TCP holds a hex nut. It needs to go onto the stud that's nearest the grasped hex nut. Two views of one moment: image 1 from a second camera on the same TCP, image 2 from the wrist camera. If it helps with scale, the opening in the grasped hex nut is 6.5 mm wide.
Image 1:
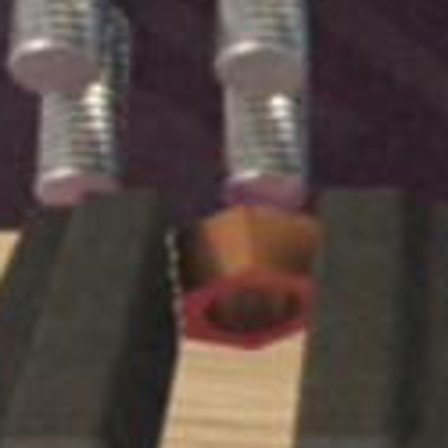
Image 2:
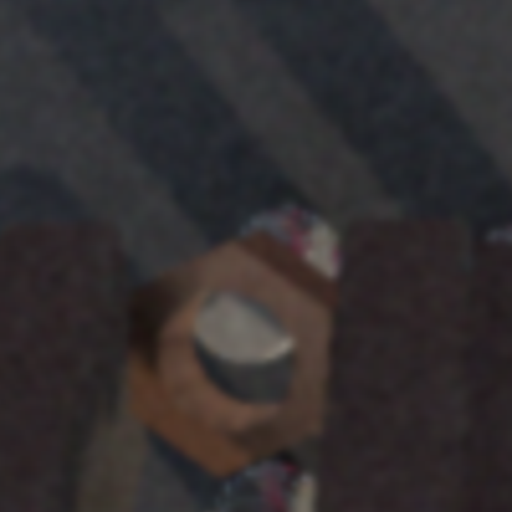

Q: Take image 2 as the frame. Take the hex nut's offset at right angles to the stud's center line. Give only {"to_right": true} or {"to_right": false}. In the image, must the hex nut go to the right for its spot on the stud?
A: {"to_right": false}

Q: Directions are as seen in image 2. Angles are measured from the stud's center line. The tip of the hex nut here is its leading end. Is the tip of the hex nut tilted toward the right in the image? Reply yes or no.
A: yes

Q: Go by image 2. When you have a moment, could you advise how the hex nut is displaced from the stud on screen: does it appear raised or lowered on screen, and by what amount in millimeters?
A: Lowered, 0.9 mm

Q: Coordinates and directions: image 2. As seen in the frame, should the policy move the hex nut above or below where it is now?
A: Above

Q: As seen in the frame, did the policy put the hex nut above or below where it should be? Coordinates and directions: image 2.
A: Below
